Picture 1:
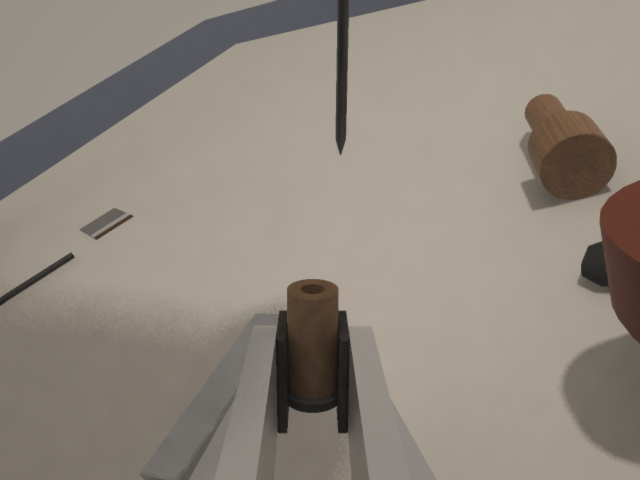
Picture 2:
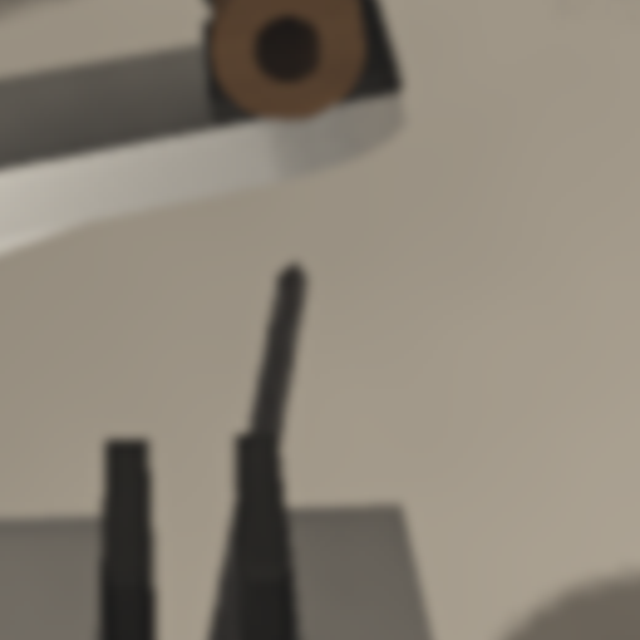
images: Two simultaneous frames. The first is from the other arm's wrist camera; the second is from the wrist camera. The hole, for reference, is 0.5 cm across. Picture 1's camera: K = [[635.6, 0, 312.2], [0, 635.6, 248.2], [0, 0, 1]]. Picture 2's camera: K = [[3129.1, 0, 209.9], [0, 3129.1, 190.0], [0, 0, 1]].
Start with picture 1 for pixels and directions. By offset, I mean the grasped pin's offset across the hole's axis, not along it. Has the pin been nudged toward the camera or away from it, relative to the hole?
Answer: Toward it

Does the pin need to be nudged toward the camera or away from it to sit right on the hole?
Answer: Away from it

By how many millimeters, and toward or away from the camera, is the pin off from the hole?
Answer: 1 mm toward the camera.

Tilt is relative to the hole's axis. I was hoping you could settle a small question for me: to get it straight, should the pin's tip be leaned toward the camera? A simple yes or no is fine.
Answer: Yes

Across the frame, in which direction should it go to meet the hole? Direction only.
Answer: left

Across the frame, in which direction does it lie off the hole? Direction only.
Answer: right
